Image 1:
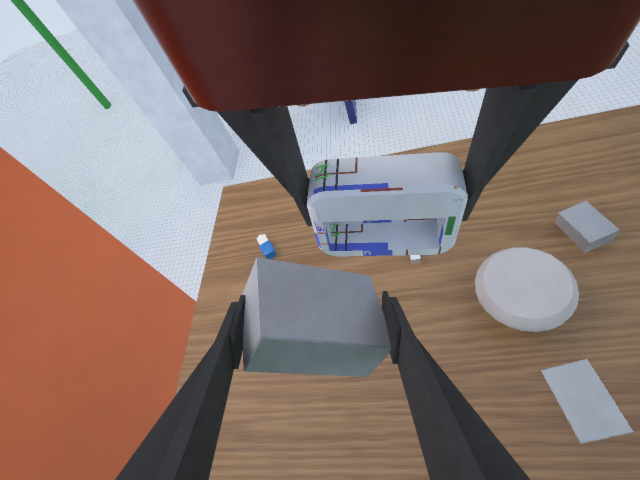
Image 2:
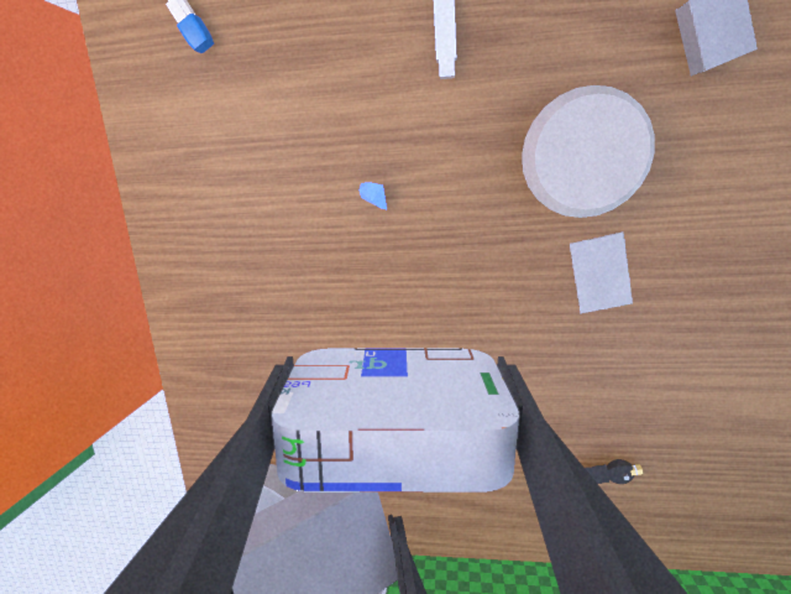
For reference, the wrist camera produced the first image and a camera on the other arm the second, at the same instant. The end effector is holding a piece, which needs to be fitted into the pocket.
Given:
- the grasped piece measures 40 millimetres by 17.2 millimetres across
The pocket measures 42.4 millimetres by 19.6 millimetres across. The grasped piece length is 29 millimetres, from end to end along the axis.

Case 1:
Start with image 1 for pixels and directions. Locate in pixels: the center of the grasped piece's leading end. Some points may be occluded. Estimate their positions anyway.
[307, 283]

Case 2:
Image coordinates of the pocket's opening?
[383, 236]

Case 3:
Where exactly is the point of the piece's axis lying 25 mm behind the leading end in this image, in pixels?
[319, 348]

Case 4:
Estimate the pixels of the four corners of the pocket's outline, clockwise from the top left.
[322, 222], [446, 217], [439, 248], [329, 251]

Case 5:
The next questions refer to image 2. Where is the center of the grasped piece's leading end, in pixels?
[296, 507]

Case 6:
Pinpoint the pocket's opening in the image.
[393, 429]

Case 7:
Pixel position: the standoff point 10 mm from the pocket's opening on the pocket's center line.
[393, 461]

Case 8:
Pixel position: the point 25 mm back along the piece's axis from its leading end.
[322, 592]

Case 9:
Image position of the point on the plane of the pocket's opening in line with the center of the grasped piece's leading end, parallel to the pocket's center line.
[290, 438]

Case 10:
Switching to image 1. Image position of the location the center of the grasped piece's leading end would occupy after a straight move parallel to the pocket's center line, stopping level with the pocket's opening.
[312, 231]

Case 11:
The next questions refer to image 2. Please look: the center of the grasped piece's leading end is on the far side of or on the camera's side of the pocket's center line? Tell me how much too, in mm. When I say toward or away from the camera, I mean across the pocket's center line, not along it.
camera's side, 0.5 mm

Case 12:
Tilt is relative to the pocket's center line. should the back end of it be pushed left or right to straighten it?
left

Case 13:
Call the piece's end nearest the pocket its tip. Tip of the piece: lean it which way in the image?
Right

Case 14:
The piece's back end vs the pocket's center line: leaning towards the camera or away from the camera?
towards

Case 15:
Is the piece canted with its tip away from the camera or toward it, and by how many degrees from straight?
Tip away from the camera, 13.9°

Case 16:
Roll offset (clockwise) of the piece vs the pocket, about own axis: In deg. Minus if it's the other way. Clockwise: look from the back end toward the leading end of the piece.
+31.5

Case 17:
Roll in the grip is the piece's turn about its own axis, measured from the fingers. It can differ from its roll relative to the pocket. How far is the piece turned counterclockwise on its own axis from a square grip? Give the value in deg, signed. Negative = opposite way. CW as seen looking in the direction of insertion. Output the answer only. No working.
-22.5

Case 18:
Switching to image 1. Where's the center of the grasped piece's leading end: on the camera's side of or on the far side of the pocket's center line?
camera's side

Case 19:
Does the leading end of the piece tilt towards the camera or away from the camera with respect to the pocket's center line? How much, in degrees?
away, 13.5°
